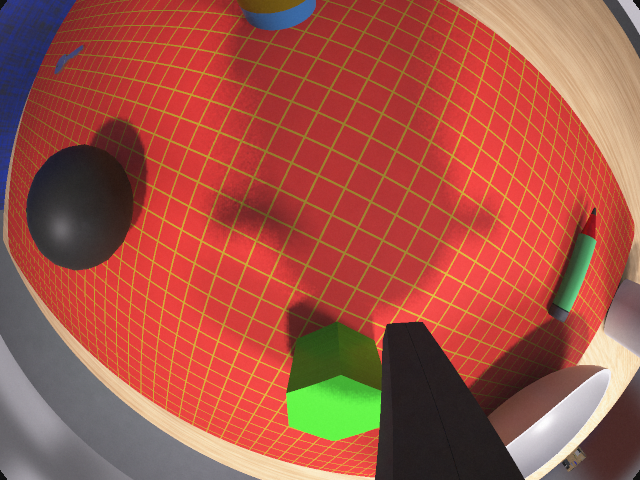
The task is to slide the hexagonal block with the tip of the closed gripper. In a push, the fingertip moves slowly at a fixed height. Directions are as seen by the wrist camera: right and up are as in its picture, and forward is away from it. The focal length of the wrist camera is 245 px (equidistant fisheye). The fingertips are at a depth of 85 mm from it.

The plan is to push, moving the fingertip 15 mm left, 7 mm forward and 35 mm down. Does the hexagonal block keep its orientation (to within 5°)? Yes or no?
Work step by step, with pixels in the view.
The push goes from (401, 329) to (354, 396).
In the view, it goes mostly down.
The center of mass is at (335, 382). Projected to the push's height, it's at (336, 400).
The push's line passes right of the center of mass.
Pushing down, right of the center of mass, turns it clockwise.
Answer: No

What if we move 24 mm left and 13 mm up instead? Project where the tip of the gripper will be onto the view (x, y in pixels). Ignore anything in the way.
(339, 298)

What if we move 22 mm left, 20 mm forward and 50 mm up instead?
(341, 201)

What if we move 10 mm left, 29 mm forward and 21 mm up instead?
(364, 266)
